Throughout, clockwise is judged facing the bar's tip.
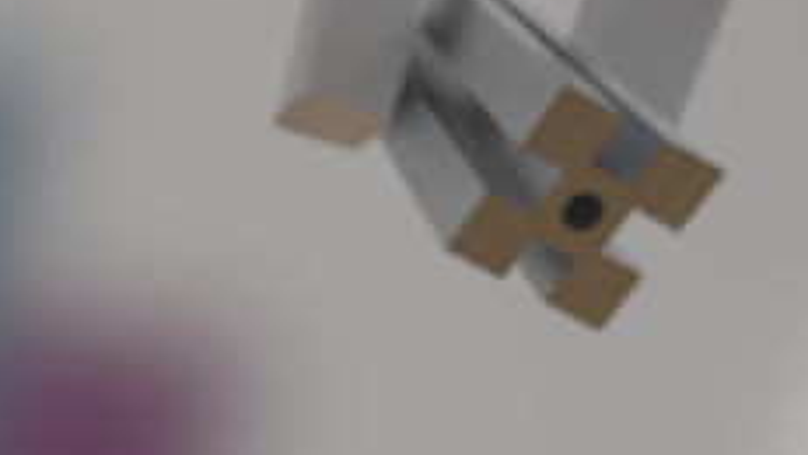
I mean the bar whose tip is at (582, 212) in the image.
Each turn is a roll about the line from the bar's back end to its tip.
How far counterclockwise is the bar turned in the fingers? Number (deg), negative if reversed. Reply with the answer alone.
-11
